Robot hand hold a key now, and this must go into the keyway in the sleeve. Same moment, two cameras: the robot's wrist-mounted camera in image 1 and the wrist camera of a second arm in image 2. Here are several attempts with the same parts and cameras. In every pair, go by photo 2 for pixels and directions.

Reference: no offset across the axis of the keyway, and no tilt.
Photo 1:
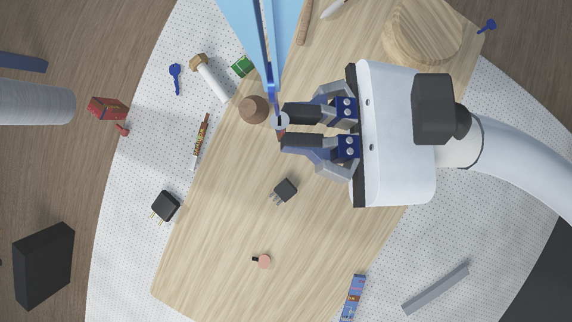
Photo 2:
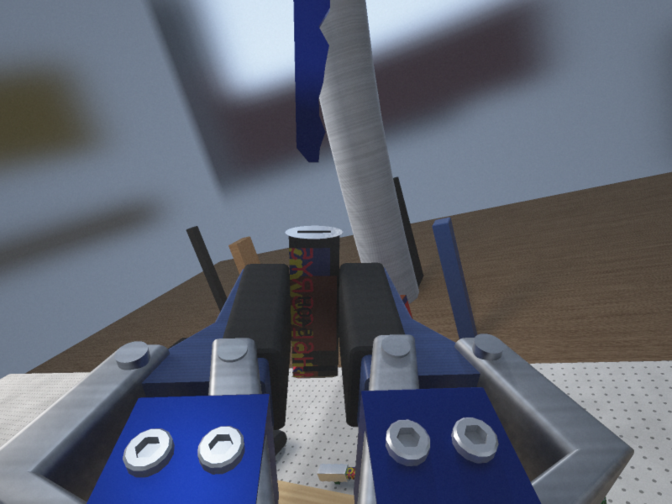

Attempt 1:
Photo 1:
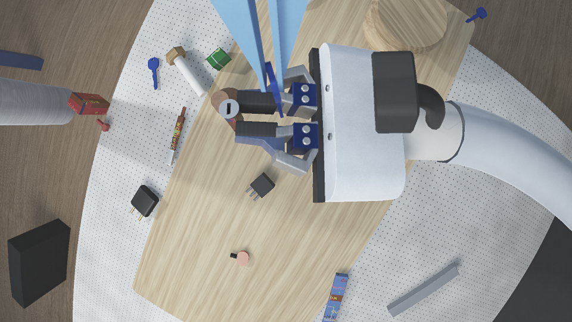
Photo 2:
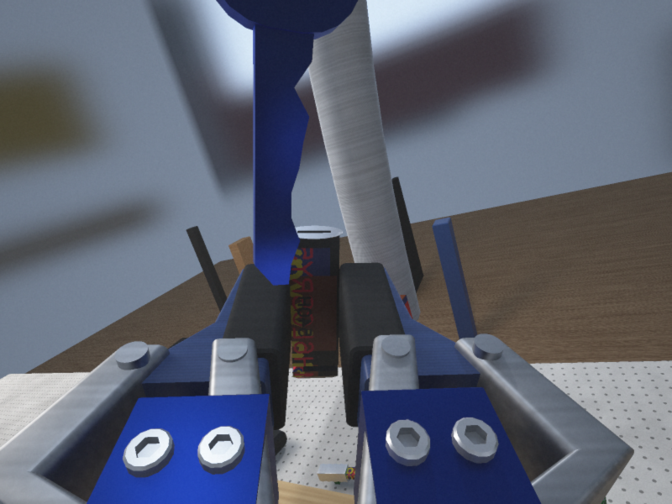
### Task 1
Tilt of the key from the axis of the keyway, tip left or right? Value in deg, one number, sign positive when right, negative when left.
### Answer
-3
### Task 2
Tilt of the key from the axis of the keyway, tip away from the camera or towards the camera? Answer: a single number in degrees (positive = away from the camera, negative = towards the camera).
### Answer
-2
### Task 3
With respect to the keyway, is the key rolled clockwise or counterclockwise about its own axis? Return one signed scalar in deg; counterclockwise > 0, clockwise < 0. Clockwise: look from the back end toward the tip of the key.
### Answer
15
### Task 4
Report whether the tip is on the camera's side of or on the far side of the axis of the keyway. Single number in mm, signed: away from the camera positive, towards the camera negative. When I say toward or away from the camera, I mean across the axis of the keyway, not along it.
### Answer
-33

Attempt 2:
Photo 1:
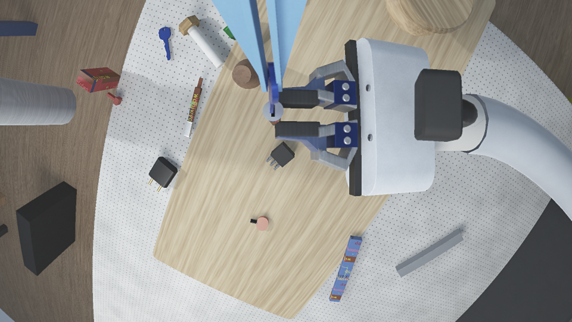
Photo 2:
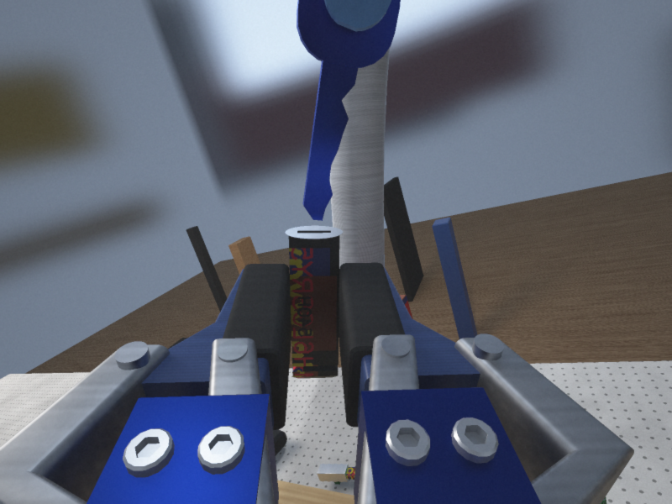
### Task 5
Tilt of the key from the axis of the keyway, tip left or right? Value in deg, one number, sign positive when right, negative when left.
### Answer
-8
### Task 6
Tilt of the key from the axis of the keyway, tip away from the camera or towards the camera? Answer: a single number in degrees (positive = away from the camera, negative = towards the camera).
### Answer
6
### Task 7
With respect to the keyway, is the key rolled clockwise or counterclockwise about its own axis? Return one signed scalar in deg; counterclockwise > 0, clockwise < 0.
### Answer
8
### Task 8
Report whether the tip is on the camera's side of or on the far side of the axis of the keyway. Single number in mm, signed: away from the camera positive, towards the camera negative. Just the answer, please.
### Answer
1

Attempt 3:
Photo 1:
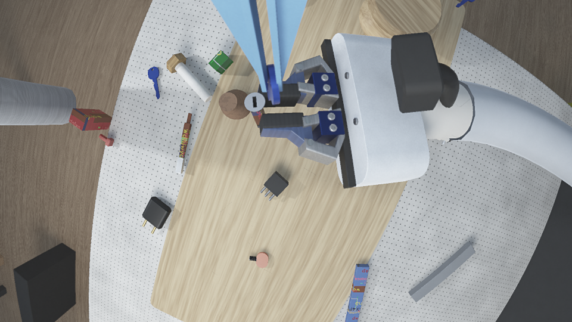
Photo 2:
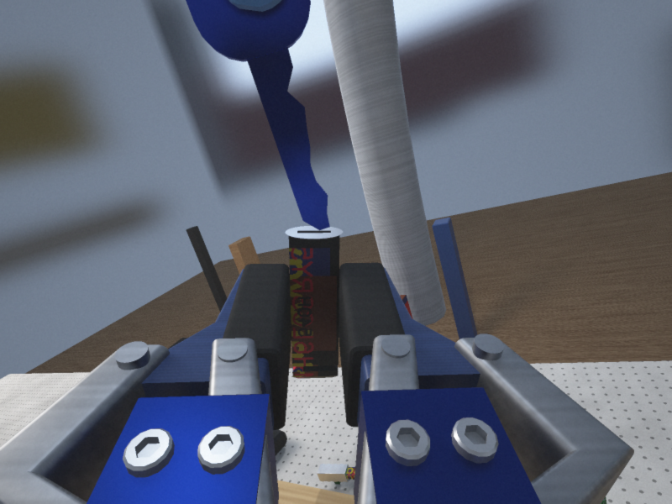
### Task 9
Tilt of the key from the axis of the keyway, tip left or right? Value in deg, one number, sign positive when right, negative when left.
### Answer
17
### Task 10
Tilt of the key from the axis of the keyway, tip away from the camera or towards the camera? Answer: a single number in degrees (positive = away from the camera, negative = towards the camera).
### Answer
6
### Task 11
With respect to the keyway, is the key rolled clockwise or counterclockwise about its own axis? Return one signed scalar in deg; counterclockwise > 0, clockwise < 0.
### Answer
4
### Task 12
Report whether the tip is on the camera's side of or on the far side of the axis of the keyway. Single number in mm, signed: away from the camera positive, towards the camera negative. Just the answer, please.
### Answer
-10
